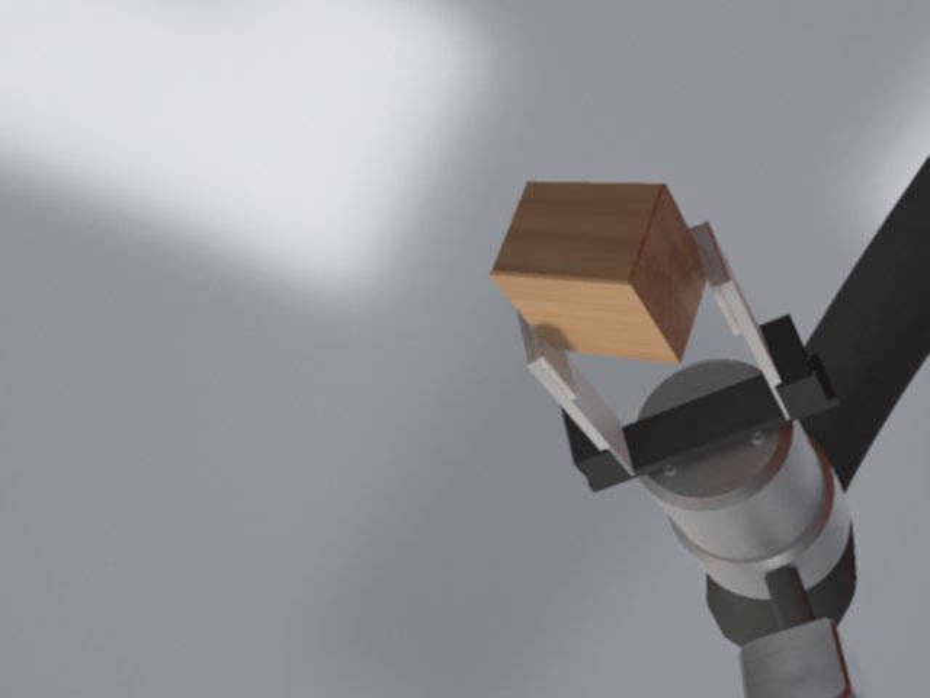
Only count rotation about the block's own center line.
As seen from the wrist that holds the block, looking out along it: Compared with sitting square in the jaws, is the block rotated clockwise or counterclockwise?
counterclockwise
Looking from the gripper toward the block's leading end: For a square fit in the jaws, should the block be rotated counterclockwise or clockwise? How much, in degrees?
32.0 degrees clockwise
